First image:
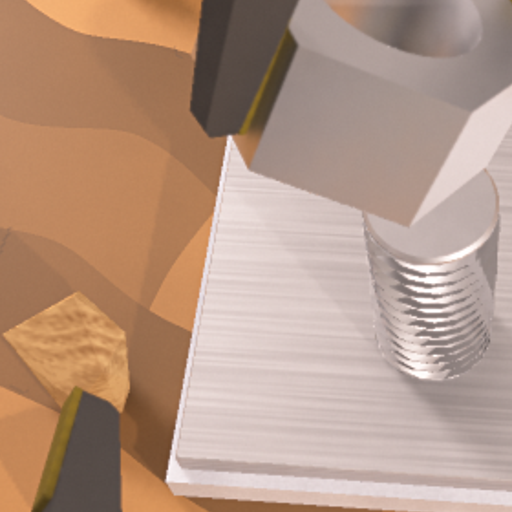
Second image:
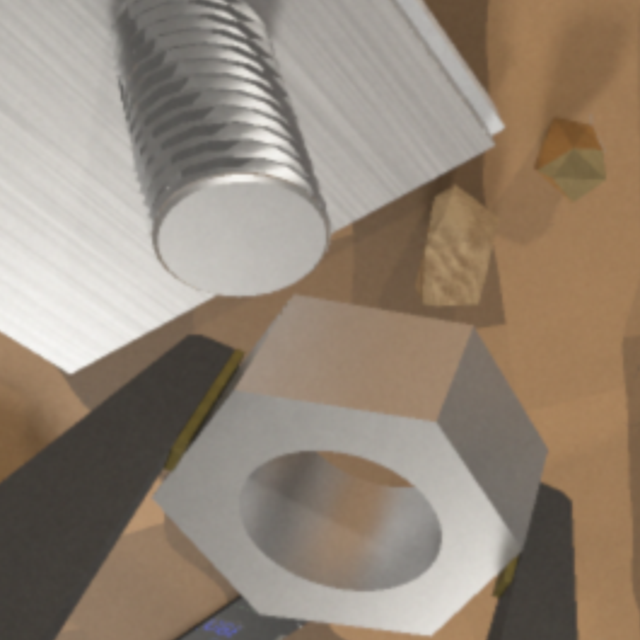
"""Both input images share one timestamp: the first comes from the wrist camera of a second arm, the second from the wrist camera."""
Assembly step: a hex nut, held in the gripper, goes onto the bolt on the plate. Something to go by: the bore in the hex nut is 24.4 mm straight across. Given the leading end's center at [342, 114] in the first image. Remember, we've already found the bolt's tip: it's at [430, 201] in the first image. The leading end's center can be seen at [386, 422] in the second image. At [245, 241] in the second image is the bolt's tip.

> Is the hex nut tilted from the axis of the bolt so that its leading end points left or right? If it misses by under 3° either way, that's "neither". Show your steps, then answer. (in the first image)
Leading end at [342, 114]
10 mm back along its center line: [368, 58]
If it were straight, that would be at [337, 68]
The difference has a component of 31.7 px right
At about 7.45 px/mm, that's 31.7 / 7.45 = 4.3 mm
Its tail end leans asin(4.3 / 10) = 25° that way, so its leading end points left
Answer: left

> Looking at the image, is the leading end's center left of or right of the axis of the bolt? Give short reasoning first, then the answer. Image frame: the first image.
Leading end at [342, 114], bolt at [430, 201]
Gap along the axis ≈ 32.6 mm
Pushed straight on, it lands at [358, 233]
Its miss has a component of 74.5 px left
Scale that way ≈ 6.03 px/mm
Offset = 74.5 / 6.03 = 12.4 mm
Answer: left

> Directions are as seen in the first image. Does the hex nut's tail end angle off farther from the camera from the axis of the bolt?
yes

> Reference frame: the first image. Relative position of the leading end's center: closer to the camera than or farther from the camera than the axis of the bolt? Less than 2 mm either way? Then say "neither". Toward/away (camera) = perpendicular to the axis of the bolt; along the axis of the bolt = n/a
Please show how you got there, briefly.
The first image: leading end at [342, 114], bolt at [430, 201]
The second image: leading end at [386, 422], bolt at [245, 241]
Let g be the gap along the axis, d the offset away from the first image's camera, and s the offset to the right in the first image
s ≈ -12.3 mm
In the first image it looks 12.5 mm out along the axis: 0.54 g + 0.84 d + 0.05 s = 12.5
In the second image it looks 11.4 mm across the axis (right is positive): -0.81 d - 0.58 s = 11.4
Solving: g = 32.5 mm, d = -5.3 mm
Answer: closer
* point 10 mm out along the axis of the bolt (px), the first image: [429, 167]
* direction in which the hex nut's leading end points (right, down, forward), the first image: [-0.40, 0.63, 0.67]
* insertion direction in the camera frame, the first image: [0.01, 0.43, 0.90]
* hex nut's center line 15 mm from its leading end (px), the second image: [354, 495]
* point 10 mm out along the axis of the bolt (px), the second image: [257, 289]
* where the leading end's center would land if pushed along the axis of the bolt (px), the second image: [336, 263]

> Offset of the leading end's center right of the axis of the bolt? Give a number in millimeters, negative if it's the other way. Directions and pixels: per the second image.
11.1

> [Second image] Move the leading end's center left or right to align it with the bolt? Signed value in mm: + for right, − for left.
-11.1
